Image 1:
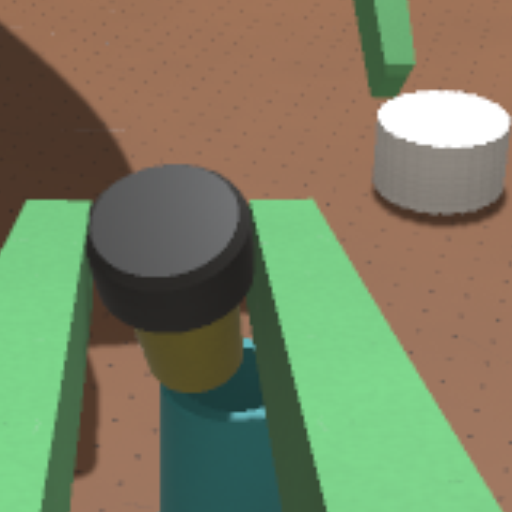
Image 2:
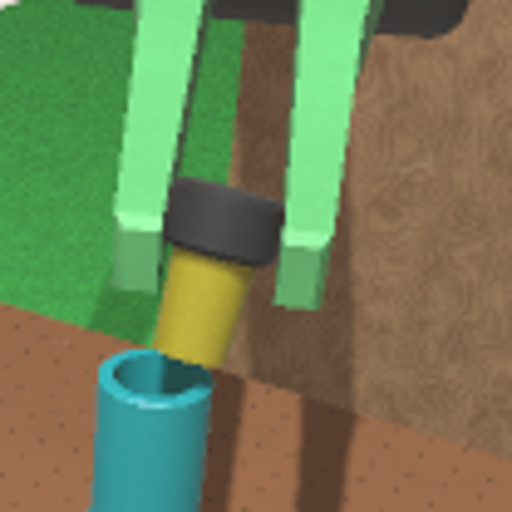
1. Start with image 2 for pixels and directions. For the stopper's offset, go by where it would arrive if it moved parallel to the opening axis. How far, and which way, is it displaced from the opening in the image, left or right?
5 mm right
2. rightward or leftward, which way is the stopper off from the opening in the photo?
rightward
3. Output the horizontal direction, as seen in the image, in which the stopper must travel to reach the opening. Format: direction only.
left
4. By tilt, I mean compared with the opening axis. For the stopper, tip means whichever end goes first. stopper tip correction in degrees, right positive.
10
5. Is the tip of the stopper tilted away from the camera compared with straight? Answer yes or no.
no
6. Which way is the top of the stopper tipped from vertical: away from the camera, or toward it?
away
